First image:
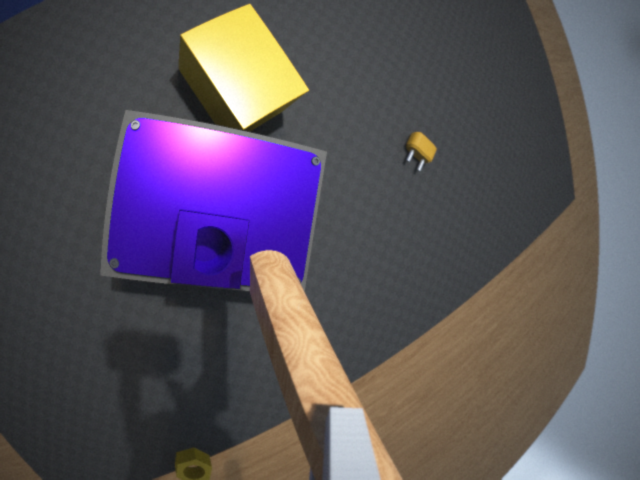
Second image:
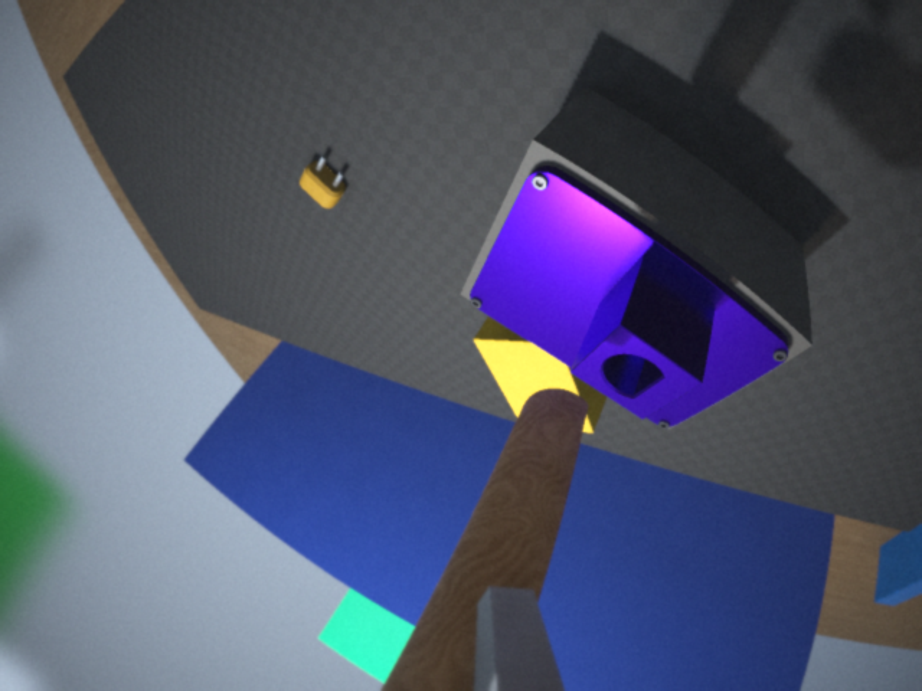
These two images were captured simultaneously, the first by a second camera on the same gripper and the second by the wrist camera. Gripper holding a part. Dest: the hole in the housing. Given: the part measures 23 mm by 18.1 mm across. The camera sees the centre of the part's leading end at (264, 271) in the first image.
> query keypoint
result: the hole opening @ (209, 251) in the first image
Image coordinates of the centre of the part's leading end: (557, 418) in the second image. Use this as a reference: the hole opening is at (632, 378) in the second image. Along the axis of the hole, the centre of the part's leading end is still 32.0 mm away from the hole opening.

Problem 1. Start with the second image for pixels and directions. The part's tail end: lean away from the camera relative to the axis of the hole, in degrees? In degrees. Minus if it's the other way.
-25

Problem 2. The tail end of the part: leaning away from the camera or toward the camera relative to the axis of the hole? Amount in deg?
toward, 25°

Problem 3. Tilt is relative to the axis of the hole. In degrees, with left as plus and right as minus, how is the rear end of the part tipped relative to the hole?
-6°

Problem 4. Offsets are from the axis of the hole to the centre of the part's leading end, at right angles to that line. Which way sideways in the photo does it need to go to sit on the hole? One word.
right

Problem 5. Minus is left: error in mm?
-18.7 mm

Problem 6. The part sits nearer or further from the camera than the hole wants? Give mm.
Nearer, 8.6 mm.

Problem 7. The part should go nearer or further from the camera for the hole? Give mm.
Further, 8.6 mm.

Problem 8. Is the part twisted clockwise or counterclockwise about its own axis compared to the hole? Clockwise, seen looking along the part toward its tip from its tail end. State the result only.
counterclockwise

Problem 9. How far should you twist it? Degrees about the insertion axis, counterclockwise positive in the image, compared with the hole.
-13
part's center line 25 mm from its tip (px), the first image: (279, 313)
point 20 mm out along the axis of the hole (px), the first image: (214, 257)
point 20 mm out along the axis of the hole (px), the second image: (617, 422)
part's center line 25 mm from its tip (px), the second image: (541, 469)
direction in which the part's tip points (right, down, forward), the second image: [0.35, -0.41, 0.84]
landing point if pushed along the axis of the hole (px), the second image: (589, 345)
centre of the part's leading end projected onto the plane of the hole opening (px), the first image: (248, 259)

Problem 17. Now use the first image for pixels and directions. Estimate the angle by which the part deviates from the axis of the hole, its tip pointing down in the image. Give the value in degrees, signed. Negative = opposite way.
-26

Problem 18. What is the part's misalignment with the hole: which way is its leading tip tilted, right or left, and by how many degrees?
Right, 2 degrees

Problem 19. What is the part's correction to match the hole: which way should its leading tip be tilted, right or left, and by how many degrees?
Left, 2 degrees
